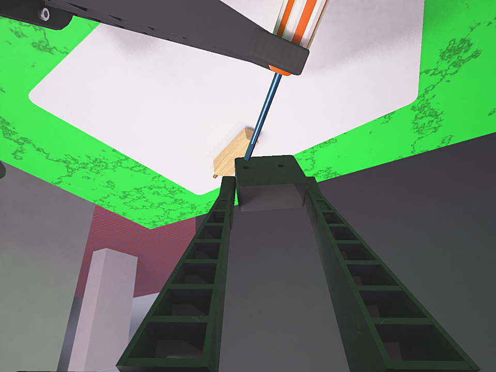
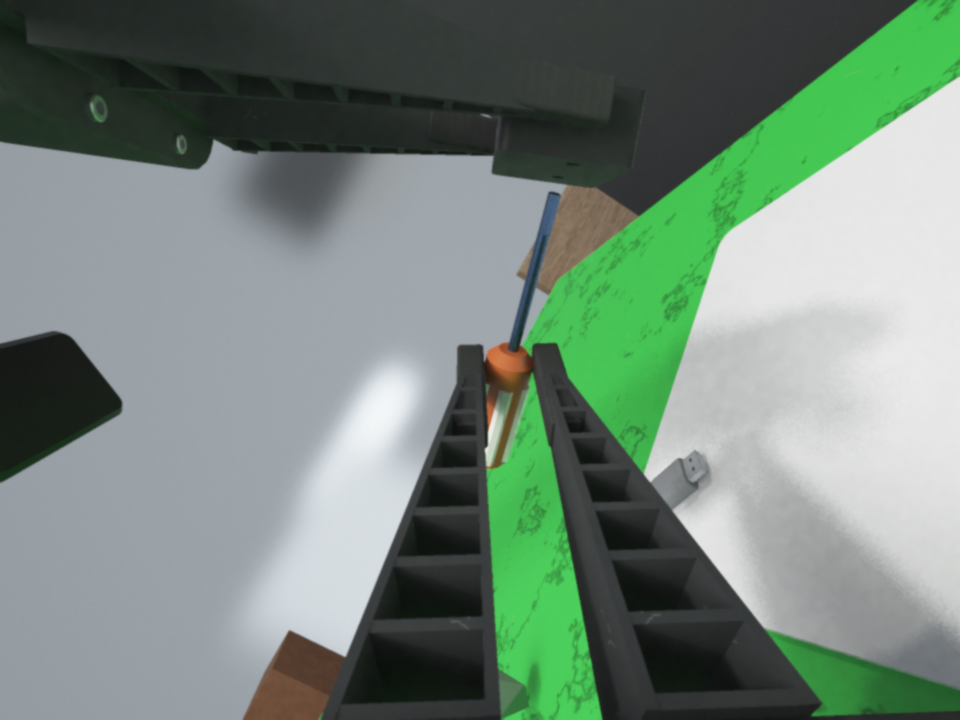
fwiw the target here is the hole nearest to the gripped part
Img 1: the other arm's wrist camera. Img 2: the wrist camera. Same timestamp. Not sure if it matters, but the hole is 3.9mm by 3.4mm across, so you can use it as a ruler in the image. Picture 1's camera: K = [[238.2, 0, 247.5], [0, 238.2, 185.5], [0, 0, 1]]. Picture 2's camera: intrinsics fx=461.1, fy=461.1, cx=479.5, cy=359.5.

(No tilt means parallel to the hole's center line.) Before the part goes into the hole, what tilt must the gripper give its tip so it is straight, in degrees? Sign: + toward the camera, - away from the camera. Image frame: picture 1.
+2°
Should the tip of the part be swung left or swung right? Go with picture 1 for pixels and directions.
It should be swung right.
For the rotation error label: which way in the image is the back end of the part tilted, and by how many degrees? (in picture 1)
Right, 18°
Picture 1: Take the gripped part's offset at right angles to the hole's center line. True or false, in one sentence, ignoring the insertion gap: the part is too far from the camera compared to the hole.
False, it is not too far from the camera.
